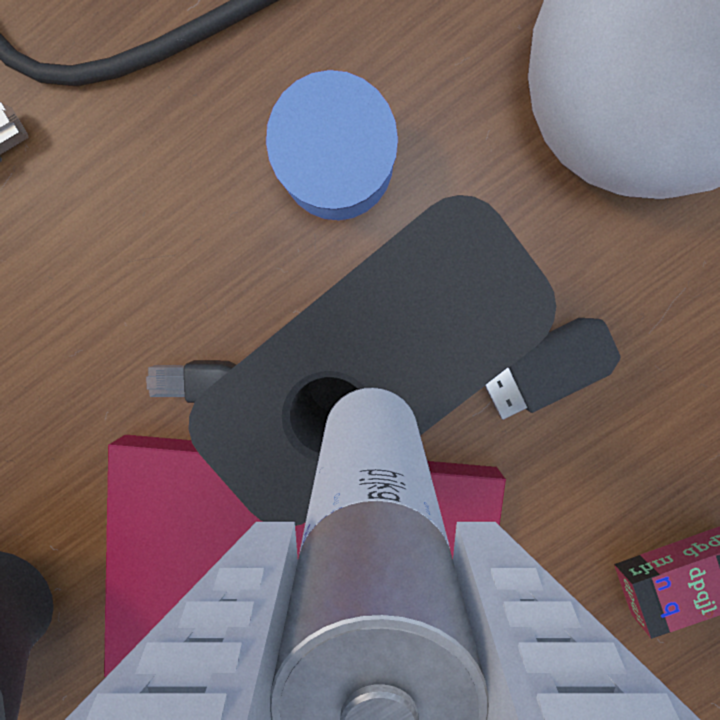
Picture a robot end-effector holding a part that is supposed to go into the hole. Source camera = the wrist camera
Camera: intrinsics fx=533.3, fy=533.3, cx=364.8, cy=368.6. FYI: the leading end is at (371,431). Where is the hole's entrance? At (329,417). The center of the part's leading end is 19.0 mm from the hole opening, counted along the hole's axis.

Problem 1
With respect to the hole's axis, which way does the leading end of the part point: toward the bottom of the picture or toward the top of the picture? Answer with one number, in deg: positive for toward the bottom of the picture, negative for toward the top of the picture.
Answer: -6
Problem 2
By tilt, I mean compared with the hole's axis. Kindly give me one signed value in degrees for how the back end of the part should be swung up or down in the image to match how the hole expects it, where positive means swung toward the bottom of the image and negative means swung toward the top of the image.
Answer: -6°
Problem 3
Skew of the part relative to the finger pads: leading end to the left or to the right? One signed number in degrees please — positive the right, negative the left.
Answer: 0
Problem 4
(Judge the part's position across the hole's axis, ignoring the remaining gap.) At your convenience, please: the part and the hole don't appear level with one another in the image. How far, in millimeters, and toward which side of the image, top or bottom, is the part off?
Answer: Toward the top, 1.9 mm
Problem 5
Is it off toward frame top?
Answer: Yes
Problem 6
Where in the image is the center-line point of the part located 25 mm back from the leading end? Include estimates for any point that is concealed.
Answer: (373,489)
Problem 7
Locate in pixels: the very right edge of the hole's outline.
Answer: (369,417)
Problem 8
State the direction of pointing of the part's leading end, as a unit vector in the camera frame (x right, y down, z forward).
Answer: [0.00, -0.25, 0.97]
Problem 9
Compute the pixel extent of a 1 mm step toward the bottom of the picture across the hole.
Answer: 4.1
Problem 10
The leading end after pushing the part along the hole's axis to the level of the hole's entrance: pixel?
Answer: (370,410)
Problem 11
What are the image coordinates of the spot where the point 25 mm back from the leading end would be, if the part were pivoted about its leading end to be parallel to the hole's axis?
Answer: (373,474)
